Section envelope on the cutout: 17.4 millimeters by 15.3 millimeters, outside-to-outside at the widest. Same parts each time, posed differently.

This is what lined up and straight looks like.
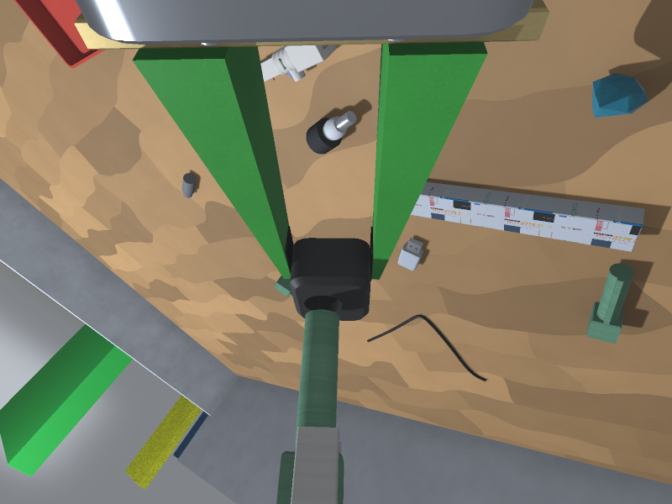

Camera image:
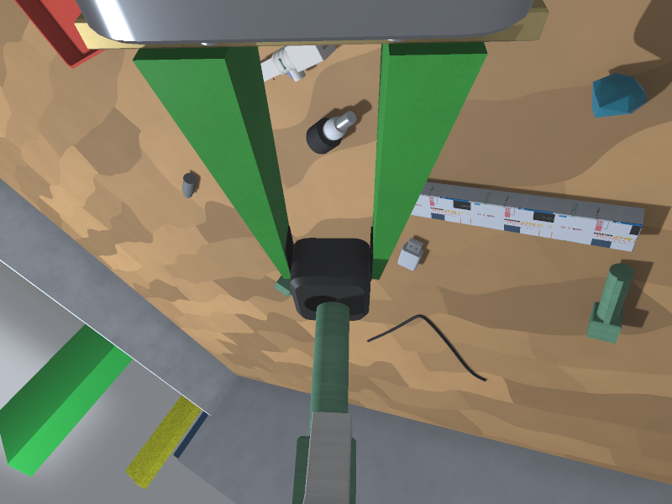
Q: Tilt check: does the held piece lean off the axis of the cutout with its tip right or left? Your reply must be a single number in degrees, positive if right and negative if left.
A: 0
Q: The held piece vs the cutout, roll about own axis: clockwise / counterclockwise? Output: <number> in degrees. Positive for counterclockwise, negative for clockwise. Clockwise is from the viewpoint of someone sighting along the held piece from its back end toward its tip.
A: -1
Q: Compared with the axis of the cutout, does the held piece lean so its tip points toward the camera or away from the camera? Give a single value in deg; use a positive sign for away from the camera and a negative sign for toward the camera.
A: 0
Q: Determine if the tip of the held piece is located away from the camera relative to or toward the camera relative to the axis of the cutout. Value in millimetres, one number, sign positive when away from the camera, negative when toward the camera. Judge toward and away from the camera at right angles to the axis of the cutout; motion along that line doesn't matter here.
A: 3

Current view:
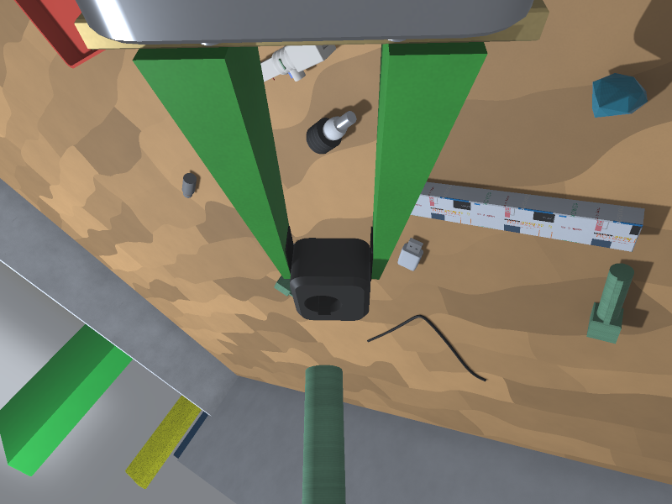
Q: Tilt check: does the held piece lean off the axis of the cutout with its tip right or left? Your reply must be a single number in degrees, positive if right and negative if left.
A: -3
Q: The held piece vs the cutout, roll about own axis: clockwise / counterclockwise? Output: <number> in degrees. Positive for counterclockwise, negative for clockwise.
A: 7
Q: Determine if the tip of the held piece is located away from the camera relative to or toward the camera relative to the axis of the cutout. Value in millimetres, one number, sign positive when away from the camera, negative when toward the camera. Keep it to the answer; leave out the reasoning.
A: -1

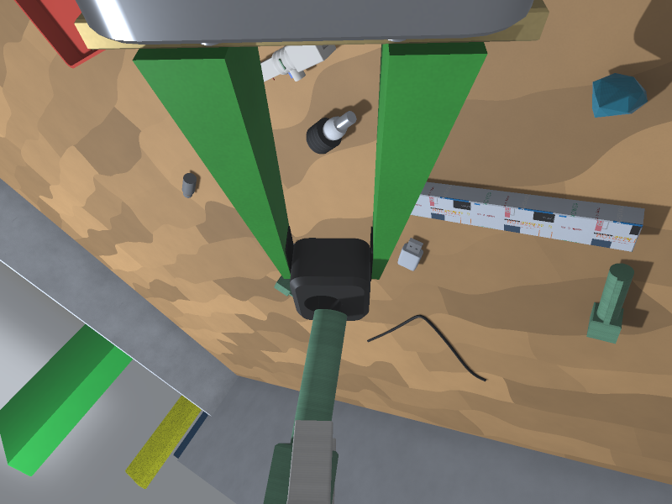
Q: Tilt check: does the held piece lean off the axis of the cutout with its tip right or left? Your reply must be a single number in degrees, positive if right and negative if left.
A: 7
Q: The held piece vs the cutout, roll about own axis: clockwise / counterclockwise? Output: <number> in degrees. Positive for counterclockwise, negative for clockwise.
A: 8
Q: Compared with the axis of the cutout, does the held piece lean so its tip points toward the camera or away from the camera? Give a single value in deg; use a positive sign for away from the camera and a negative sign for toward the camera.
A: -10
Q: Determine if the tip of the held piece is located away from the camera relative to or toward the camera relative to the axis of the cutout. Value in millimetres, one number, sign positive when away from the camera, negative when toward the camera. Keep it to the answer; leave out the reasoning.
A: 3

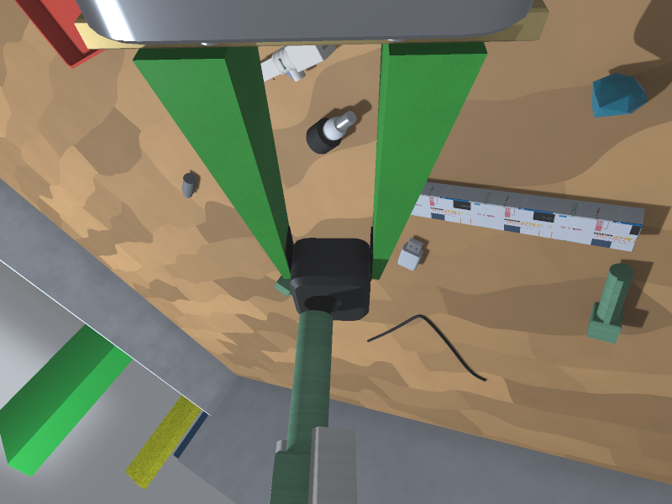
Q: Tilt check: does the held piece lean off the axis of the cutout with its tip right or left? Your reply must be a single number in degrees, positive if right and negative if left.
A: 0
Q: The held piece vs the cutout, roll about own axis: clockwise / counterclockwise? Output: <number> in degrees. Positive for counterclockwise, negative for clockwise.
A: -5
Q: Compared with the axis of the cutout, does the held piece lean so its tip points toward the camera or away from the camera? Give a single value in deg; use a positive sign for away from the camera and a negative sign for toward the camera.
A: 1
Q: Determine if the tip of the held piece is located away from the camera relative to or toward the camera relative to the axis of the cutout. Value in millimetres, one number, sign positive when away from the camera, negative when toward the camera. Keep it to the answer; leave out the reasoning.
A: 1

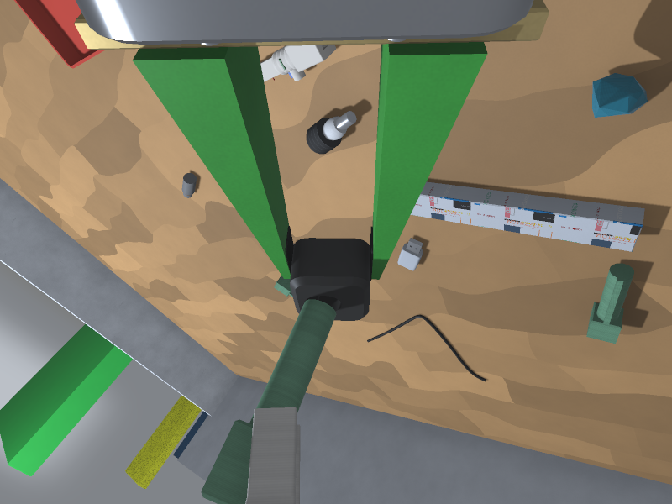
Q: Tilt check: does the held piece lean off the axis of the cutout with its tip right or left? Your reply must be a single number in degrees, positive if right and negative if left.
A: 18
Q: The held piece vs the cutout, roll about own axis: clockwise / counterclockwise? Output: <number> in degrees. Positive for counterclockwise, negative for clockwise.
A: -6
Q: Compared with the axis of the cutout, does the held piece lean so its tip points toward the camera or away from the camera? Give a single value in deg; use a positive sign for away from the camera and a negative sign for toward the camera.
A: 2
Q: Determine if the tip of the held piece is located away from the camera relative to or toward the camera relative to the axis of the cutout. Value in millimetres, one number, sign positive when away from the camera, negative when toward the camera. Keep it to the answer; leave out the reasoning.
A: -2

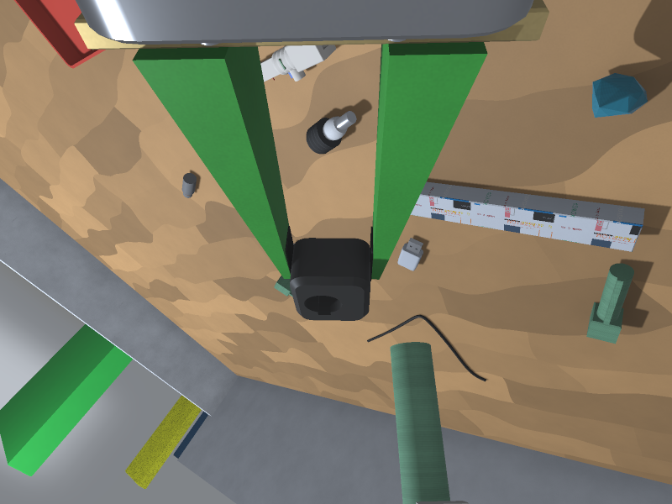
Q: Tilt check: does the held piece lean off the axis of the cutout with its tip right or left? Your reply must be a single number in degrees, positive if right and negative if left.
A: -3
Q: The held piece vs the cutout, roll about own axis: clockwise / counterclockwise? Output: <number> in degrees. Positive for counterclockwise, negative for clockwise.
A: -12
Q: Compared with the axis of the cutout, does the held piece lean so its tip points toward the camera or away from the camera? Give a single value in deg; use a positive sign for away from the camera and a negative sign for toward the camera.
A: -8
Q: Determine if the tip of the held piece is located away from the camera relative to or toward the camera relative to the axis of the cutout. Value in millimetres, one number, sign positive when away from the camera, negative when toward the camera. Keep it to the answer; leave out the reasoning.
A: -15

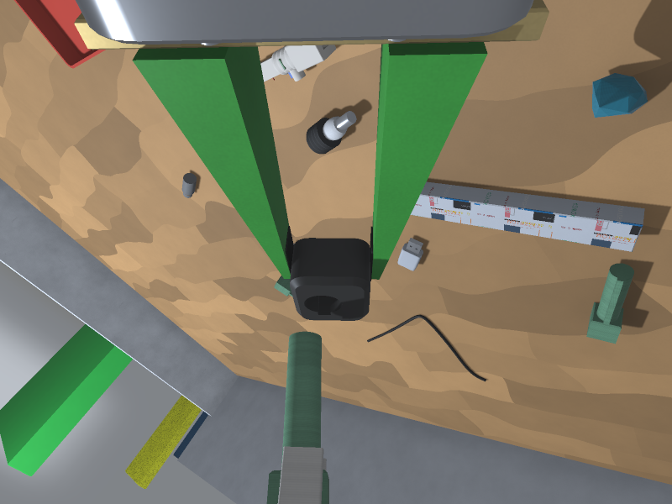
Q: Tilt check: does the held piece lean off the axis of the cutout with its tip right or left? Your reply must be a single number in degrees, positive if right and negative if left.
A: -2
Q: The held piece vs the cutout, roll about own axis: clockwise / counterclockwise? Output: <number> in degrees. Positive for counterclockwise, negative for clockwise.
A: -1
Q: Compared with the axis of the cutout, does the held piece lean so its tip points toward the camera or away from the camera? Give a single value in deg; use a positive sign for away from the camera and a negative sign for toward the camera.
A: 2
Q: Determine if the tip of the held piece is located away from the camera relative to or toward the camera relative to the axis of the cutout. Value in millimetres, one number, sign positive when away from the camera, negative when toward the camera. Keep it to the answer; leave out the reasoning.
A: 12
